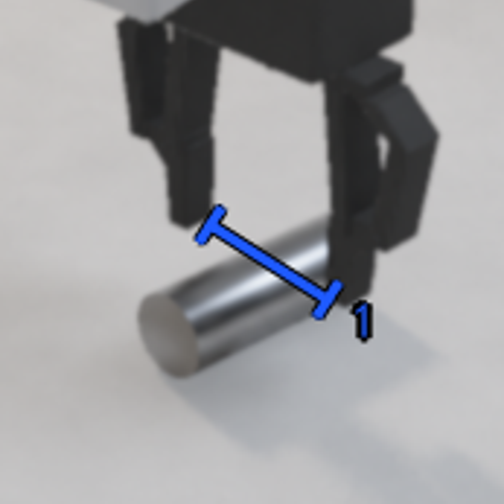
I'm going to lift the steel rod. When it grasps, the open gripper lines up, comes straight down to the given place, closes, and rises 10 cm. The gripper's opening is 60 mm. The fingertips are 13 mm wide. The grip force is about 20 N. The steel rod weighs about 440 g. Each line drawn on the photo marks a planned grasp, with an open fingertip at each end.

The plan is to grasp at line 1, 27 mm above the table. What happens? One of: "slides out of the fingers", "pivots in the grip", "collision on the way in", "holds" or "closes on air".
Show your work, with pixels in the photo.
Open fingertips: [210, 225] and [327, 299]
Way in: clear.
The fingers overlap it by 3 mm from their tips.
They meet a corner or a slope.
That's too steep for friction to hold.
Answer: slides out of the fingers
